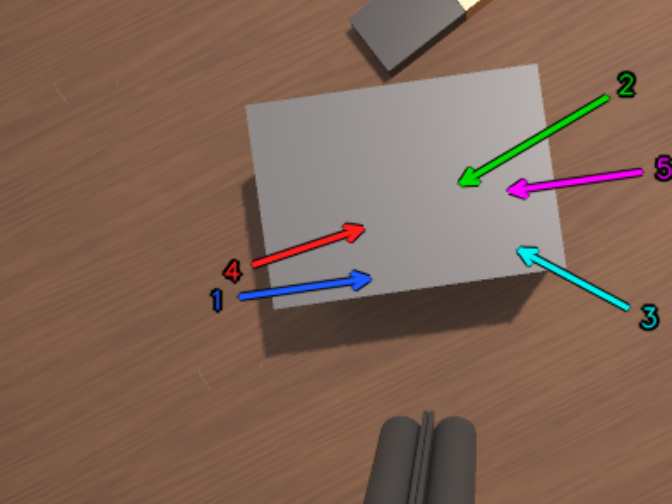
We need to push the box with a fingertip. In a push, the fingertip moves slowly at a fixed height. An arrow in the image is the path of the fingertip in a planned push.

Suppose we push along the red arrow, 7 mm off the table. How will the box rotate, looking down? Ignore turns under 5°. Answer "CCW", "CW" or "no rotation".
no rotation
